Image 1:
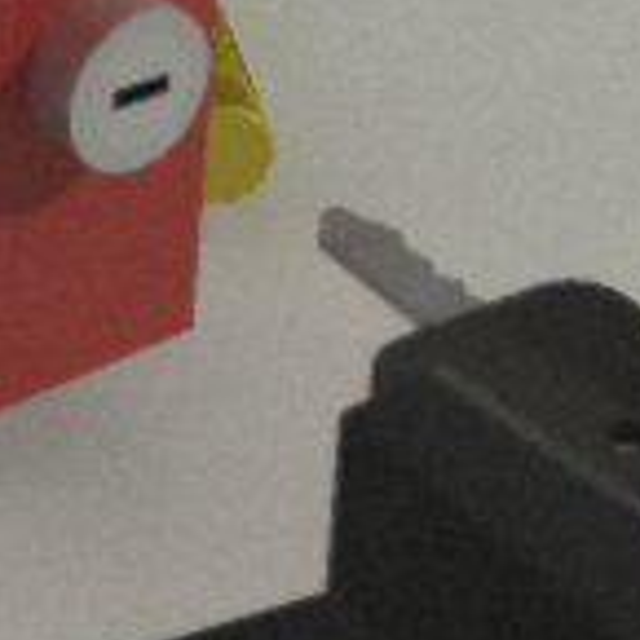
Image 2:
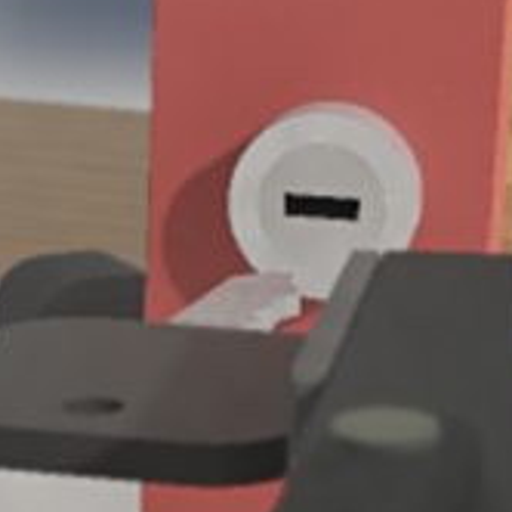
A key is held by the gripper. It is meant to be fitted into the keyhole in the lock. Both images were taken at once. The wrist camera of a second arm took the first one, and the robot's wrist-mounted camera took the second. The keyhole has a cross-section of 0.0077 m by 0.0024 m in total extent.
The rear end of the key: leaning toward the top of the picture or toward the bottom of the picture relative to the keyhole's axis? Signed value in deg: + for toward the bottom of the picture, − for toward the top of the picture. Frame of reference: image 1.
3
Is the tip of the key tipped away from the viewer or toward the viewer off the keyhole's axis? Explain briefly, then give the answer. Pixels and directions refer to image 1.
Tip at (330, 215)
30 mm back along its center line: (522, 366)
If it were straight, that would be at (550, 361)
The difference has a component of 18.1 px toward the viewer
At about 5.64 px/mm, that's 18.1 / 5.64 = 3.2 mm
Its rear end leans asin(3.2 / 30) = 6° that way, so its tip points away from the viewer
Answer: Away
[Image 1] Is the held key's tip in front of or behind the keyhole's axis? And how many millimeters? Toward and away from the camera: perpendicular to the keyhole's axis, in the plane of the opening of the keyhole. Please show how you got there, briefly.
Image 1: tip at (330, 215), keyhole at (140, 91)
Image 2: tip at (282, 283), keyhole at (321, 207)
Let g be the gap along the axis, d the offset away from image 1's camera, and s the offset downward in image 1
s ≈ -0.1 mm
In image 1 it looks 22.3 mm out along the axis: 0.74 g + 0.67 d = 22.3
In image 2 it looks 0.7 mm across the axis (right is positive): 0.98 d - 0.19 s = 0.7
Solving: g = 29.5 mm, d = 0.7 mm
Answer: 0.7 mm behind
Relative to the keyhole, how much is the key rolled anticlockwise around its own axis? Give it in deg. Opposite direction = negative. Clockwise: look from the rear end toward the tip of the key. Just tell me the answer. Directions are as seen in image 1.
3
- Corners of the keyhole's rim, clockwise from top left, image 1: (112, 91), (169, 71), (168, 91), (111, 112)
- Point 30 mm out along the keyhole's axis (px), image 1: (331, 217)
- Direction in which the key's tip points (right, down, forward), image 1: [-0.53, -0.53, 0.67]
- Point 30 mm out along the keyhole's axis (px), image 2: (274, 279)
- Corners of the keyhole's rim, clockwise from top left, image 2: (284, 192), (360, 198), (359, 222), (283, 216)
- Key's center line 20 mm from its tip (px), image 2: (210, 338)
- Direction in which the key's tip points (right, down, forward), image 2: [0.24, -0.20, 0.95]
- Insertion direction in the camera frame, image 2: [0.12, -0.23, 0.97]
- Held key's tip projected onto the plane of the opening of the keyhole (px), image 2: (327, 211)
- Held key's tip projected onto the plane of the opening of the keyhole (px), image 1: (145, 93)
